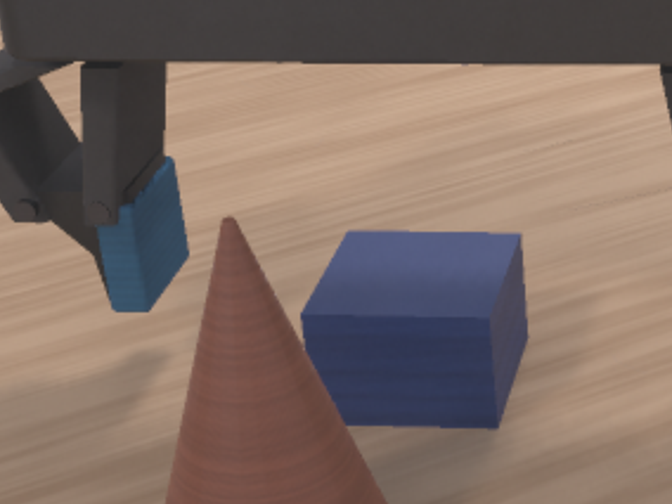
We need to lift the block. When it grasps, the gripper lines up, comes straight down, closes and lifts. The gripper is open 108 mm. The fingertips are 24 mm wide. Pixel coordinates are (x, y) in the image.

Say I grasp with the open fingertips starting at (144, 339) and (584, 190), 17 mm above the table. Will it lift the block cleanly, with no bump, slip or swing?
No
